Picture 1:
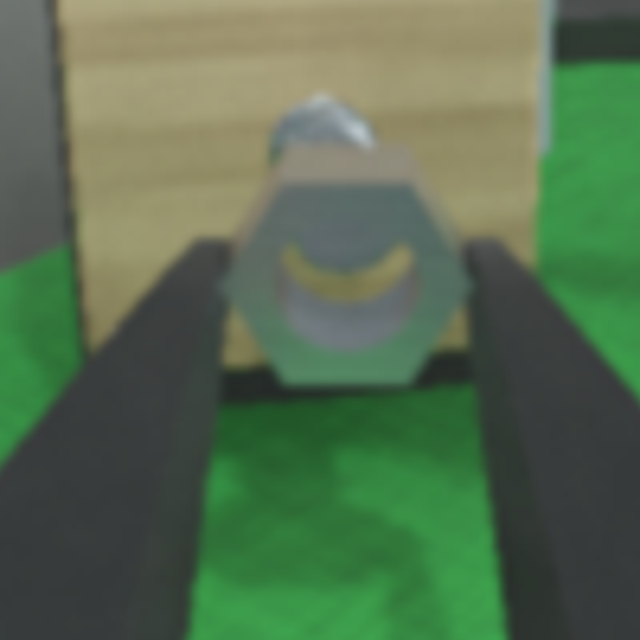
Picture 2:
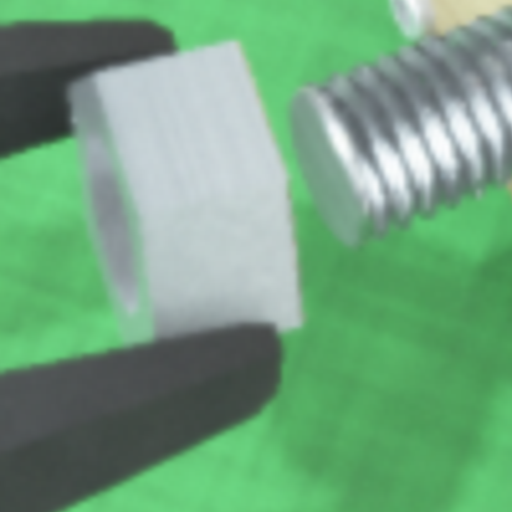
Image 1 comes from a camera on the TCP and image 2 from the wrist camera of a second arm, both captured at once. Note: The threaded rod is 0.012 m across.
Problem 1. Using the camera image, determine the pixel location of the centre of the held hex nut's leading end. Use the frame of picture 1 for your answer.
(346, 241)

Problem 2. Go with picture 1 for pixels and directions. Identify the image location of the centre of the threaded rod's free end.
(349, 221)

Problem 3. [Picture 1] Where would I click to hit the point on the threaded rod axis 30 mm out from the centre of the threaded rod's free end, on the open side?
(406, 365)

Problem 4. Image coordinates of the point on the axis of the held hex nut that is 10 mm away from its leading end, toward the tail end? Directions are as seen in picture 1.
(347, 285)

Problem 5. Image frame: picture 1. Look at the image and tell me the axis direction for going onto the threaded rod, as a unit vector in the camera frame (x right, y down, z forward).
[-0.13, -0.36, 0.92]

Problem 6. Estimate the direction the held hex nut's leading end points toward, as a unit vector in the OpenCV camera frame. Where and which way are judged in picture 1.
[0.02, -0.36, 0.93]

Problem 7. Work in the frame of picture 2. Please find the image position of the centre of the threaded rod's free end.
(323, 169)

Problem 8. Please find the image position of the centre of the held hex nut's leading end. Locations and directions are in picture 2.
(255, 184)

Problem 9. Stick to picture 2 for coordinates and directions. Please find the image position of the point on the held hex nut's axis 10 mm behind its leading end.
(114, 219)

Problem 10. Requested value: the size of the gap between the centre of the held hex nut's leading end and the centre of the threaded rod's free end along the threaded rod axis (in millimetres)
5 mm

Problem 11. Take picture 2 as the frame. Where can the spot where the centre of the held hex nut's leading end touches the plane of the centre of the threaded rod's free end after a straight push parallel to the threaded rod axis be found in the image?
(317, 159)

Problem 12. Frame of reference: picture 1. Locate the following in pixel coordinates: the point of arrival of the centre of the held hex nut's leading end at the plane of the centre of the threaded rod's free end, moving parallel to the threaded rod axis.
(339, 222)

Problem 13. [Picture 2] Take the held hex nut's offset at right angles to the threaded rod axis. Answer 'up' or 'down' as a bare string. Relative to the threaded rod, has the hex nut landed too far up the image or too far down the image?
up

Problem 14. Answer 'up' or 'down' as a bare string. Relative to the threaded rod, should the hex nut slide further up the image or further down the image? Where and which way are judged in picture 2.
down

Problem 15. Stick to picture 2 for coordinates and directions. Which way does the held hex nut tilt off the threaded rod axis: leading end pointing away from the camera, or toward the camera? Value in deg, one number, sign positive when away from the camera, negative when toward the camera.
-3
